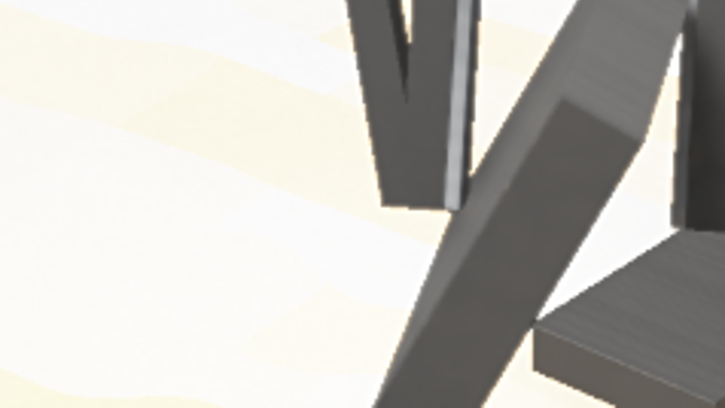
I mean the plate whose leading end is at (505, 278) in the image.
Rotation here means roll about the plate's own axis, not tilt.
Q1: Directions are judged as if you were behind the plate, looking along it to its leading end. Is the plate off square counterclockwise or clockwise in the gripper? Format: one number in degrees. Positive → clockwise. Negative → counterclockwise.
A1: -28

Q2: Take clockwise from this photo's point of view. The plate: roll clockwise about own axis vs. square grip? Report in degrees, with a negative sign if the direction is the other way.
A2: 28

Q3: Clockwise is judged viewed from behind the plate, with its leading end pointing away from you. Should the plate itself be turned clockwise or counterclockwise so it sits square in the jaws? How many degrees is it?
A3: 28° clockwise

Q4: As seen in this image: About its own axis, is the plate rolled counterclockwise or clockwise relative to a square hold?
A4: clockwise
